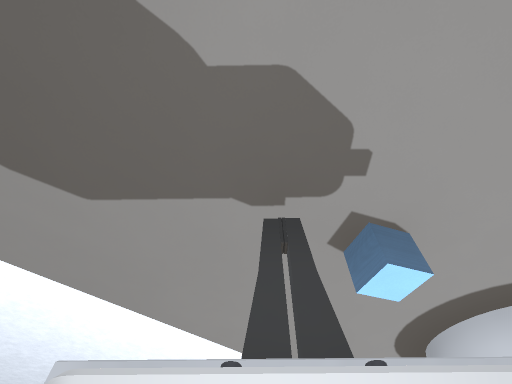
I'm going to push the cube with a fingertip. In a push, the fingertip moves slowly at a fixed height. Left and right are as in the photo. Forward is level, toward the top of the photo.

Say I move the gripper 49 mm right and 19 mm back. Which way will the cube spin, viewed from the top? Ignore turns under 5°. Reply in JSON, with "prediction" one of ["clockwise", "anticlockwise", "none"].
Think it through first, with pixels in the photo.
The push goes from (281, 222) to (378, 249).
In the photo, it goes mostly right.
The center of mass is at (383, 262).
The push's line passes above the center of mass.
Pushing right, above the center of mass, turns it clockwise.
Answer: {"prediction": "clockwise"}
